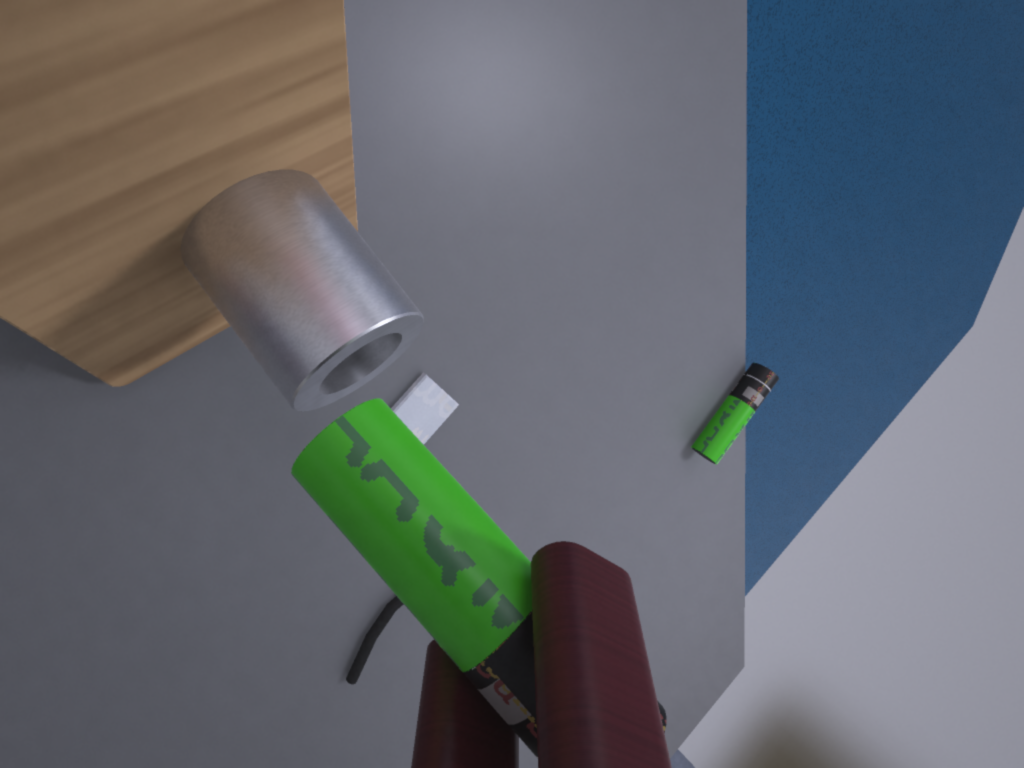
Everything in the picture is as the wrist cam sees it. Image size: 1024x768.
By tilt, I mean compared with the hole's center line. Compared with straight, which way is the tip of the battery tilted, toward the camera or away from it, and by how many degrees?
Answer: Away from the camera, 4°

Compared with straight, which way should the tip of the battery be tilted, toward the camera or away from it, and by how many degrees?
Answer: Toward the camera, 4°

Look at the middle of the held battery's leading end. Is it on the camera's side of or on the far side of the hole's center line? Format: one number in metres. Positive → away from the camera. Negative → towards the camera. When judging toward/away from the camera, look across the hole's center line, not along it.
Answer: -0.013

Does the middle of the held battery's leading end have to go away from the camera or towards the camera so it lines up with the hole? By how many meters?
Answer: away, 0.013 m

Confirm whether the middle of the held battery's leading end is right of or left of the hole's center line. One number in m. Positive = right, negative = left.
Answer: -0.011

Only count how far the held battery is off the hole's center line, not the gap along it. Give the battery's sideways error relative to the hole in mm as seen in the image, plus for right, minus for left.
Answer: -11 mm

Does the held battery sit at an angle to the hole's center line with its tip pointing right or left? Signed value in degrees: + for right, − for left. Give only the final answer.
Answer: -5

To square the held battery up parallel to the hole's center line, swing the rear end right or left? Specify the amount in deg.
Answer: left, 5°

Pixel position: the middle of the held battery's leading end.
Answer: (338, 435)

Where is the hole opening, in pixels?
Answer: (361, 364)

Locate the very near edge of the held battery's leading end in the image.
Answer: (325, 425)

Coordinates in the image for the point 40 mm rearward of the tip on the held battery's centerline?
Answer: (506, 625)

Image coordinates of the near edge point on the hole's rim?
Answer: (355, 351)

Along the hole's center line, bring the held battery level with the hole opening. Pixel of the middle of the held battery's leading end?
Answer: (297, 382)
